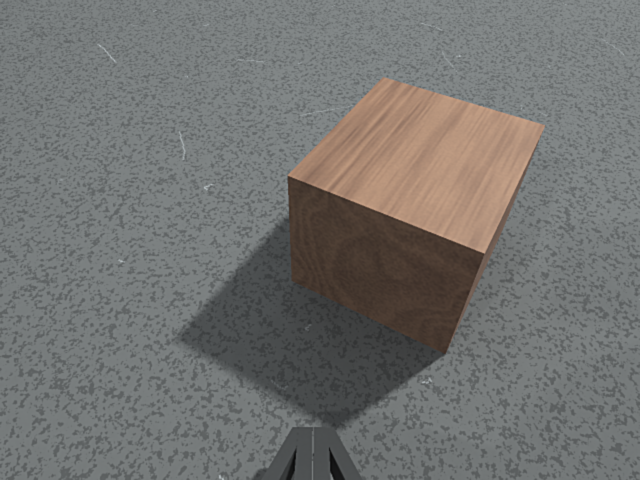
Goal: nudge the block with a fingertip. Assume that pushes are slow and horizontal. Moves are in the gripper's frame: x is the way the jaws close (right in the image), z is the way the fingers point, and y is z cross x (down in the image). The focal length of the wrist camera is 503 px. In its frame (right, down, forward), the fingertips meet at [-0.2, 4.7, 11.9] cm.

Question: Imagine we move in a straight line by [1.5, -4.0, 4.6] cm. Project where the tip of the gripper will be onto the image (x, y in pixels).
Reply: [361, 246]

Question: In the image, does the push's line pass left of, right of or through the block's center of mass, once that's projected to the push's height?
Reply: Left of it

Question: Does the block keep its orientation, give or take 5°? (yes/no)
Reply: no
